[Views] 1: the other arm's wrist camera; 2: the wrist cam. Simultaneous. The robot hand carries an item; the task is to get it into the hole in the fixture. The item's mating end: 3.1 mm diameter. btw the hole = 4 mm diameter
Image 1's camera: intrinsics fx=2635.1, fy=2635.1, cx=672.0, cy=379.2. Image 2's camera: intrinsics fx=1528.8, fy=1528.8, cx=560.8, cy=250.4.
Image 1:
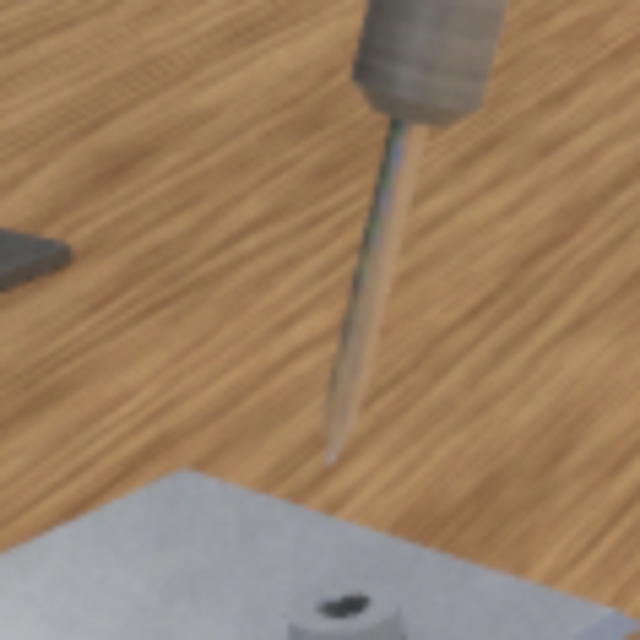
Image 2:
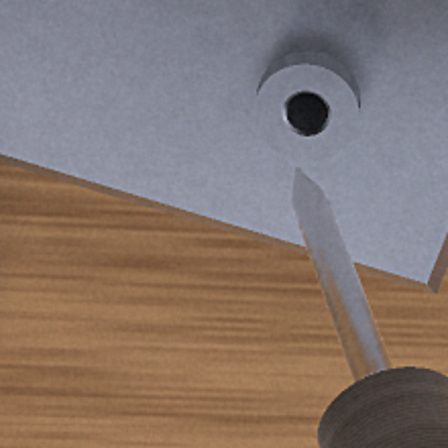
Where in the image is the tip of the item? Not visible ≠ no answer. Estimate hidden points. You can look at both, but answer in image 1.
[328, 463]
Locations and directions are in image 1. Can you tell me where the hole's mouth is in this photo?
[343, 605]
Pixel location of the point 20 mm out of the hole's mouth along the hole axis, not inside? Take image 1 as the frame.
[317, 387]
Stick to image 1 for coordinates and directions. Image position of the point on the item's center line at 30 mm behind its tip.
[412, 112]
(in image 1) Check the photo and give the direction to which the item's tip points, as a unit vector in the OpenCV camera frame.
[-0.25, 0.94, 0.21]
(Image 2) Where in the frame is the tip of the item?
[297, 169]
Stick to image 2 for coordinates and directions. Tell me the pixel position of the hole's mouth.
[306, 113]
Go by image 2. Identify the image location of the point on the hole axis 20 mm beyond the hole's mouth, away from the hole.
[293, 199]
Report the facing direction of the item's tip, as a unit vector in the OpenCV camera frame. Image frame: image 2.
[-0.34, -0.62, 0.71]
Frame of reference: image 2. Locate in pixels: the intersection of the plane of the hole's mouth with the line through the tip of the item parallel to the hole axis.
[306, 115]
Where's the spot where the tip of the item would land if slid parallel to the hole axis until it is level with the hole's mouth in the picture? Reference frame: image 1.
[345, 605]
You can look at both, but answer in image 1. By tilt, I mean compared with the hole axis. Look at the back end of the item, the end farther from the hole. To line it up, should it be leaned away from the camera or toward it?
Toward it
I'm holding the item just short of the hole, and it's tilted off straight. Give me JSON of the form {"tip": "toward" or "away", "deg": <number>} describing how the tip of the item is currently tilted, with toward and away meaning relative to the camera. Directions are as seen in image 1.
{"tip": "toward", "deg": 7}
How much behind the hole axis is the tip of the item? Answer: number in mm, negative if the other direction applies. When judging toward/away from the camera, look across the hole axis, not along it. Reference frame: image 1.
-0.1
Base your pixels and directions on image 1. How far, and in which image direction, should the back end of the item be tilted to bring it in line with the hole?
19° to the left
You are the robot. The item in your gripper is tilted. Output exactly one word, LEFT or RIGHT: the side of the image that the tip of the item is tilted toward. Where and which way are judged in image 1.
LEFT
